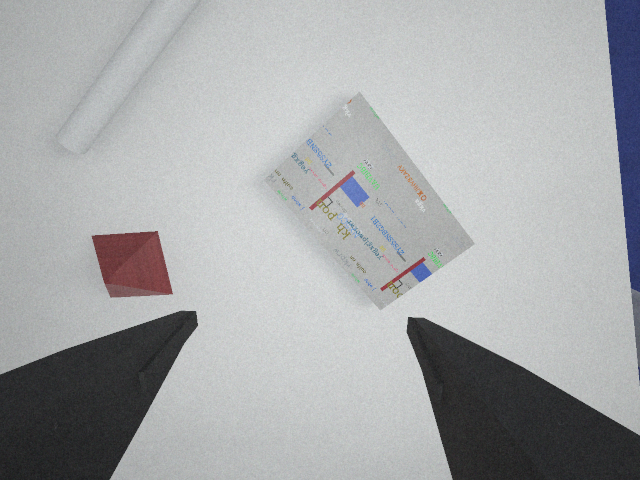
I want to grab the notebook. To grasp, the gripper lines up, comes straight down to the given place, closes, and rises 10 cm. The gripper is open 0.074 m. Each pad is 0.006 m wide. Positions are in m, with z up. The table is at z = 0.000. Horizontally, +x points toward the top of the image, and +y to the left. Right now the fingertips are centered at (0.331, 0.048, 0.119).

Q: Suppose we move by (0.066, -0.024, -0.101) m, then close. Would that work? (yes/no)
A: no

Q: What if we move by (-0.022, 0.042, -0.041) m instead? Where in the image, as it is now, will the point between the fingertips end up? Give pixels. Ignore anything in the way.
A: (228, 313)

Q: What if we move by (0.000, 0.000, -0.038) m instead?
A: (309, 278)

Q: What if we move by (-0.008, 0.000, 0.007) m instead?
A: (298, 354)

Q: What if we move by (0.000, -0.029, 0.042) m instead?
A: (413, 431)
